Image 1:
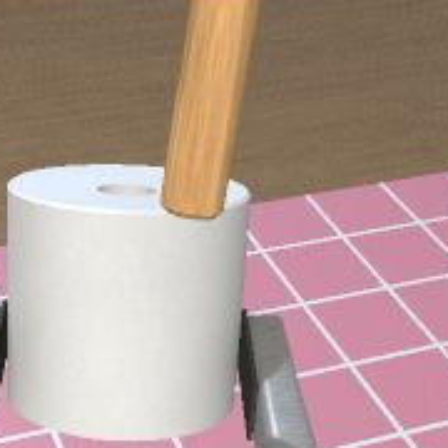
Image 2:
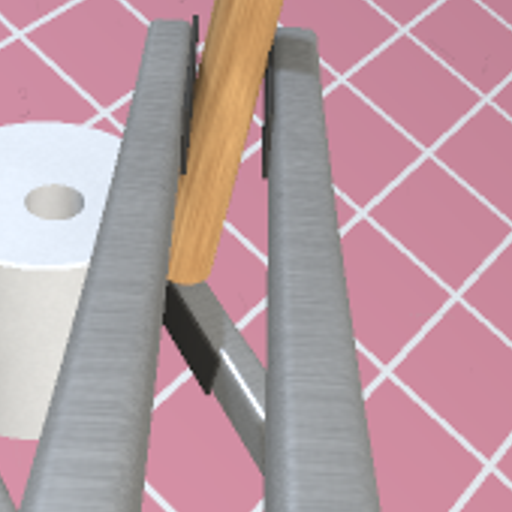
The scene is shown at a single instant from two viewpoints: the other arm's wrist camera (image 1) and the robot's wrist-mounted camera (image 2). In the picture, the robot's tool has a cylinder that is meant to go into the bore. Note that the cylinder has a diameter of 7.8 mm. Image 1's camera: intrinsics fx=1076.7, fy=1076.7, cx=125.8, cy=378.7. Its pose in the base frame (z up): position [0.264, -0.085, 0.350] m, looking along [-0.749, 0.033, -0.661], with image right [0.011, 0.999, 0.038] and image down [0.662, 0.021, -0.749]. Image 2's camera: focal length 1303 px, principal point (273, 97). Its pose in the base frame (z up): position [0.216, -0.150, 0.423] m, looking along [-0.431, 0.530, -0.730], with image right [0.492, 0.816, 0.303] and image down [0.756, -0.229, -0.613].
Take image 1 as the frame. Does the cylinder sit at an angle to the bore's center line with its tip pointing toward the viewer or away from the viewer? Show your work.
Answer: If it were straight, the cylinder would be seen about 78° from end-on
It's seen about 75° from end-on
Its tail end leans 78 - 75 = 3° toward the viewer, so its tip points away from the viewer
Answer: away
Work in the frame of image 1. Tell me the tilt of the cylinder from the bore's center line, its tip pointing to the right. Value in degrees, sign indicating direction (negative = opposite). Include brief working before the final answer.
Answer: Tip at (190, 212)
20 mm back along its center line: (218, 43)
If it were straight, that would be at (200, 40)
The difference has a component of 17.2 px to the right
At about 8.72 px/mm, that's 17.2 / 8.72 = 2.0 mm
Its tail end leans asin(2.0 / 20) = 6° that way, so its tip points to the left
Answer: -6
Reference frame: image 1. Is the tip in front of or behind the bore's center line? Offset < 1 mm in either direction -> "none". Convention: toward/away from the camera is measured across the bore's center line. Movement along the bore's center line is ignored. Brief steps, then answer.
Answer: Image 1: tip at (190, 212), bore at (126, 189)
Image 2: tip at (181, 268), bore at (55, 202)
Let g be the gap along the axis, d the offset away from image 1's camera, and s the offset to the right in image 1
s ≈ 8.5 mm
In image 1 it looks -2.4 mm out along the axis: 0.98 g + 0.19 d - 0.01 s = -2.4
In image 2 it looks 16.8 mm across the axis (right is positive): -0.42 d + 0.91 s = 16.8
Solving: g = 1.8 mm, d = -21.6 mm
Answer: in front
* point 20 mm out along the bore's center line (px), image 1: (132, 42)
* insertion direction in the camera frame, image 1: [-0.04, 0.93, 0.36]
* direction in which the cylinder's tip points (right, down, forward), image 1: [-0.13, 0.90, 0.41]
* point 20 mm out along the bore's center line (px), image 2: (59, 82)
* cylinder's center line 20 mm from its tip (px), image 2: (211, 147)
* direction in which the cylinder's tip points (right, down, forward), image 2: [-0.23, 0.83, 0.51]
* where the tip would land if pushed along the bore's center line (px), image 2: (180, 279)
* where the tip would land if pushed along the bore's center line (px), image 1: (189, 227)
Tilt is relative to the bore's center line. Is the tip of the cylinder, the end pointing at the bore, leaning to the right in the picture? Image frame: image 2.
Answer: No
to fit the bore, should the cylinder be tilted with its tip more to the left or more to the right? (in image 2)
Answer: right
